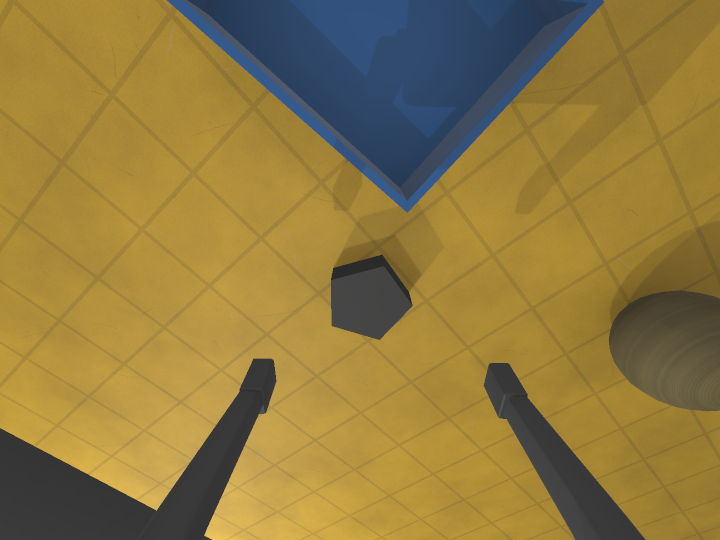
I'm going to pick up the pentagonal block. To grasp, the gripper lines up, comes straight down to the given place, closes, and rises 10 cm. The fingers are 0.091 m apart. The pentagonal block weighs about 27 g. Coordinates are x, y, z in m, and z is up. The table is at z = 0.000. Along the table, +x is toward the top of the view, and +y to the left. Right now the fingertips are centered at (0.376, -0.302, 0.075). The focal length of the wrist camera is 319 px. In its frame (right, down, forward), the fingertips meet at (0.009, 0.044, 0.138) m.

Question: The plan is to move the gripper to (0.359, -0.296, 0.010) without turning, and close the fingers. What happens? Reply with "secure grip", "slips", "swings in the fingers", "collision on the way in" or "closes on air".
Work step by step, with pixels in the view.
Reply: Open fingertips: (293, 318) and (435, 321)
Their height above the table: 0.010 m
Way in: clear.
The fingers overlap it by 0.007 m from their tips.
Width at the pads: 0.041 m
Once gripped, the pads press on it about 20° from head-on.
Weight: about 27 g
Center of mass: (367, 297), 0.016 m horizontally from the middle of where it's gripped
The pads can hold that.
Answer: secure grip

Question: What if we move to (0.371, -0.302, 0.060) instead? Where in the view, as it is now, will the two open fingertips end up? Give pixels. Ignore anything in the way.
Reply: (284, 356) and (473, 360)

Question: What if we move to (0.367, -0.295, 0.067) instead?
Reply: (265, 373) and (461, 377)
